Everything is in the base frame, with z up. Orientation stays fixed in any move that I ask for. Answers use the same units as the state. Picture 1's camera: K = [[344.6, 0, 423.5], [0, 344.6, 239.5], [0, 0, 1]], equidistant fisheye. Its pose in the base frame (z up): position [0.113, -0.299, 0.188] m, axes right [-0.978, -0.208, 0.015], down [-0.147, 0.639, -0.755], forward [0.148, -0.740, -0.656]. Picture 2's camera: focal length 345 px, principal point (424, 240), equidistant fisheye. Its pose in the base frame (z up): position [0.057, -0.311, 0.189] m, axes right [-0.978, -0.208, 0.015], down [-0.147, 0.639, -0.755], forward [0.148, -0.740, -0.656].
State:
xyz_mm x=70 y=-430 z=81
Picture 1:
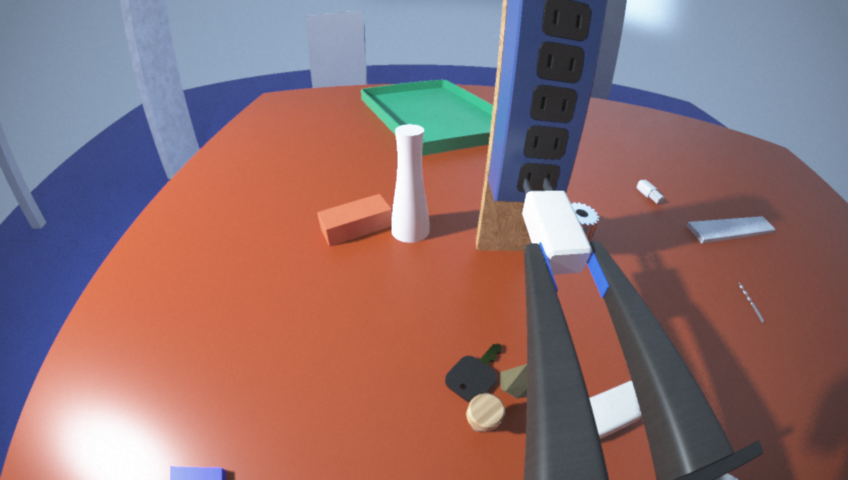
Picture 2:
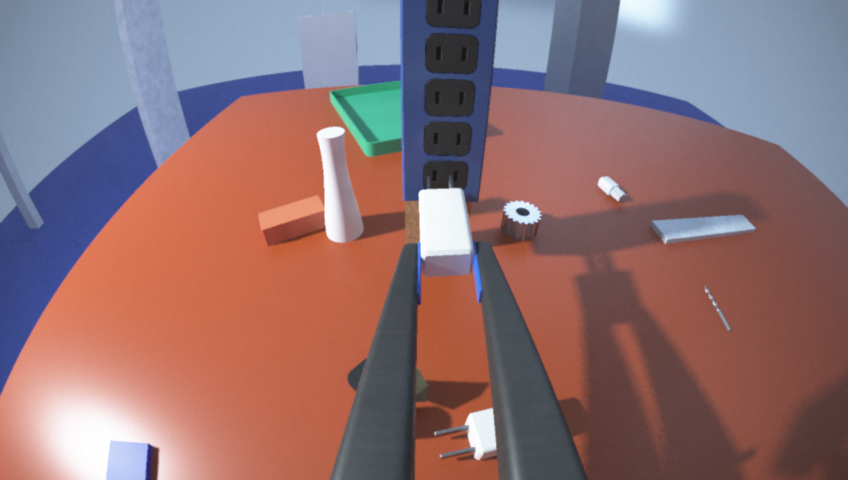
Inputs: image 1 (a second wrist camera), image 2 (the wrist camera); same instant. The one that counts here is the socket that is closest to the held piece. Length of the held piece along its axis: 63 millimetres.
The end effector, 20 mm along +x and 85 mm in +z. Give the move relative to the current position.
x=20 y=0 z=85
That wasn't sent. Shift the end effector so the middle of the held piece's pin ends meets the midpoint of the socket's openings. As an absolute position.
x=67 y=-435 z=81
